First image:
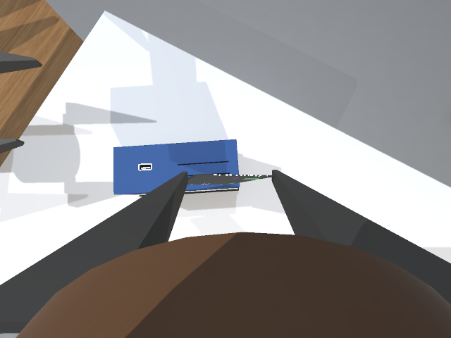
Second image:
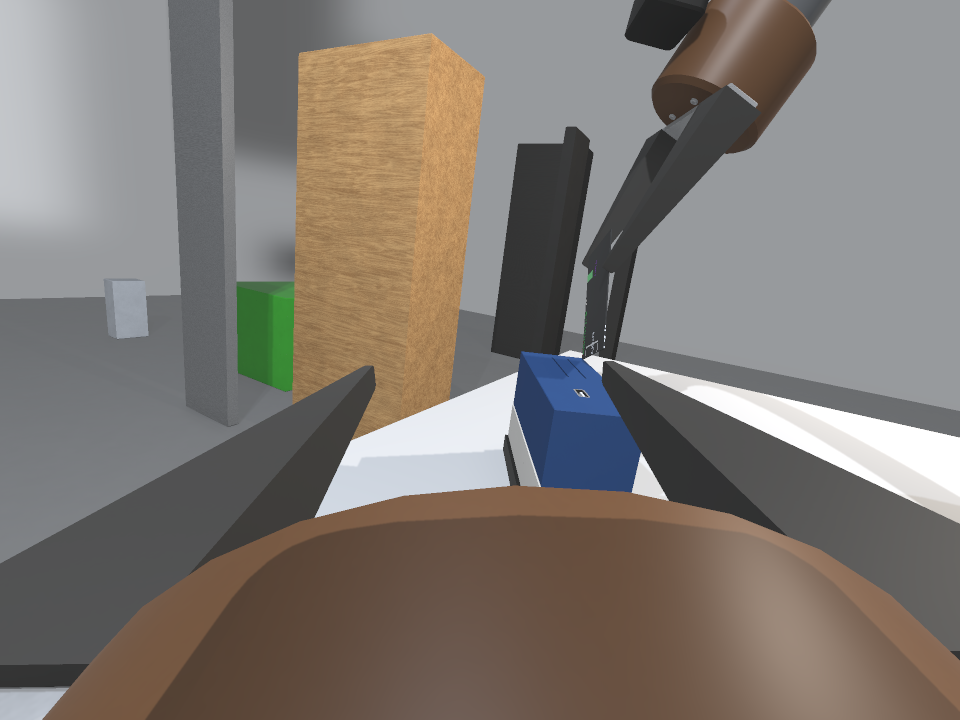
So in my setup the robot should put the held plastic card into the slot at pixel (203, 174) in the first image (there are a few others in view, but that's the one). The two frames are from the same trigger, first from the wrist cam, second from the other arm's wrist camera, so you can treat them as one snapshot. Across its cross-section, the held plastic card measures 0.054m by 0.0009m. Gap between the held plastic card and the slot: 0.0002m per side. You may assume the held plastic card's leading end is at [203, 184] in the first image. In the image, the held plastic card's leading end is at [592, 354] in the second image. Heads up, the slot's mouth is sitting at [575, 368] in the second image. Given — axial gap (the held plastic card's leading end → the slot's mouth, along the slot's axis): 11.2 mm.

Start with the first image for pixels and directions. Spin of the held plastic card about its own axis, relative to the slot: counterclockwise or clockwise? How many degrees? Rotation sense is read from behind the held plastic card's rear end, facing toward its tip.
3° clockwise
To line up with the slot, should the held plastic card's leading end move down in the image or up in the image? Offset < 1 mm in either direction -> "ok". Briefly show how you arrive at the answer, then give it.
Tip at [203, 184], slot at [203, 174]
Gap along the axis ≈ 11.2 mm
Pushed straight in, it lands at [204, 184]
Its miss has a component of 9.8 px down in the image
Scale that way ≈ 0.95 px/mm
Offset = 9.8 / 0.95 = 10.3 mm
Answer: Up
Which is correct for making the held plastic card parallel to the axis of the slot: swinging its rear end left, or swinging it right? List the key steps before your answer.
Tip at [203, 184]
50 mm back along its center line: [220, 179]
If it were straight, that would be at [196, 181]
The difference has a component of 23.6 px right
At about 1.28 px/mm, that's 23.6 / 1.28 = 18.4 mm
Its rear end leans asin(18.4 / 50) = 22° that way, so its tip points left
Answer: Left
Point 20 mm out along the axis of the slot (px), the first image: [201, 173]
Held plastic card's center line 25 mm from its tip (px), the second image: [594, 321]
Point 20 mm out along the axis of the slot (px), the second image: [580, 341]
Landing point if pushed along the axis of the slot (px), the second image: [589, 369]
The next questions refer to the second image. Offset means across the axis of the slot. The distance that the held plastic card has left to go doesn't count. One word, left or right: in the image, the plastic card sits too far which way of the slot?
right
